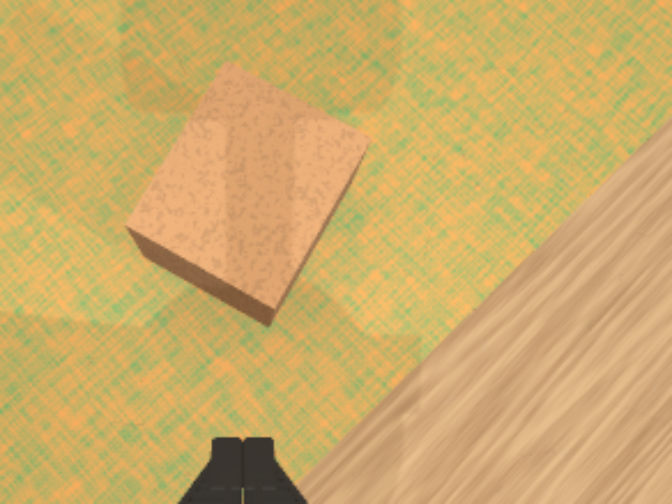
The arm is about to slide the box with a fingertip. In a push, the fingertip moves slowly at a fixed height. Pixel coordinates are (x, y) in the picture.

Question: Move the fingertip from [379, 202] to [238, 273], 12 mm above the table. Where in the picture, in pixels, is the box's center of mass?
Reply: [248, 202]

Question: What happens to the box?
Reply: It slides, and turns clockwise by about 20° (seen from above).
